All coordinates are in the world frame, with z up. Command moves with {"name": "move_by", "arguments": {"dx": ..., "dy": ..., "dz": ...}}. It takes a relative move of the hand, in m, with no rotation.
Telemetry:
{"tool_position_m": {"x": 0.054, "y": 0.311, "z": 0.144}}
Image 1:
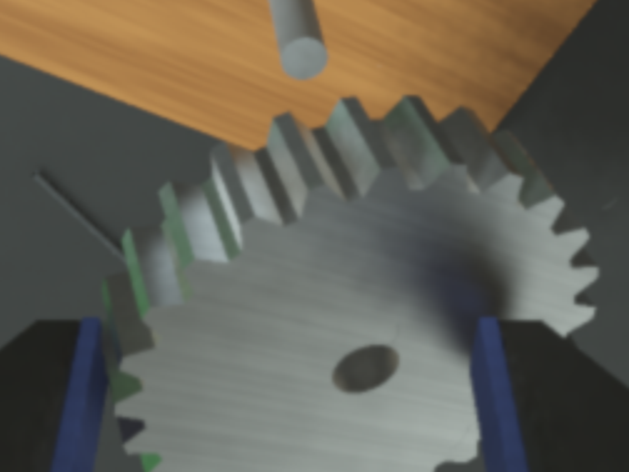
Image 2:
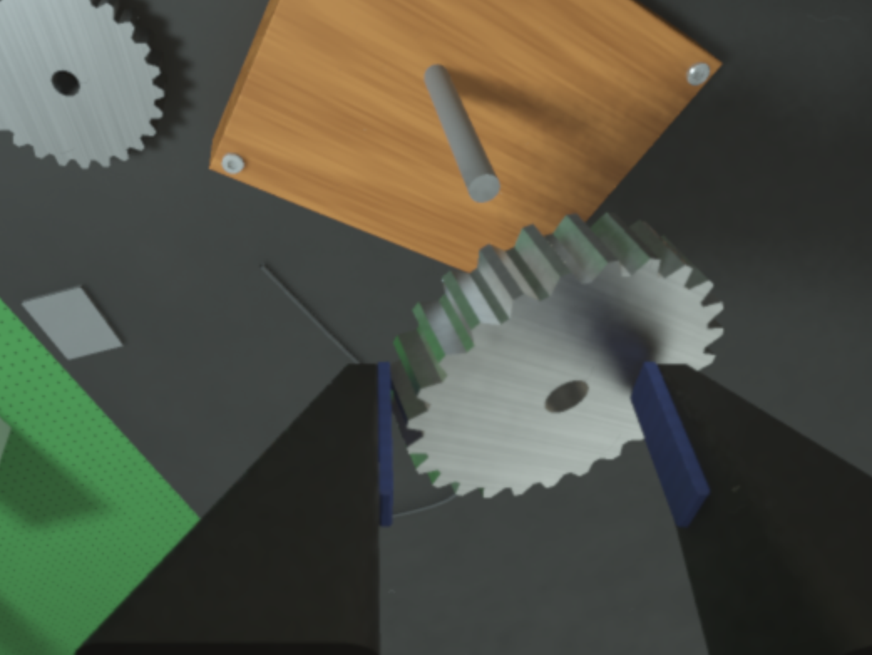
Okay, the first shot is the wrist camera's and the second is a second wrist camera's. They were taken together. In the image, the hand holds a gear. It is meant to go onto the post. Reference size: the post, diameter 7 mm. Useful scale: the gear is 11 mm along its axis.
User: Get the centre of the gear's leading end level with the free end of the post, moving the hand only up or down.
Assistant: {"name": "move_by", "arguments": {"dx": 0.000, "dy": 0.000, "dz": -0.050}}
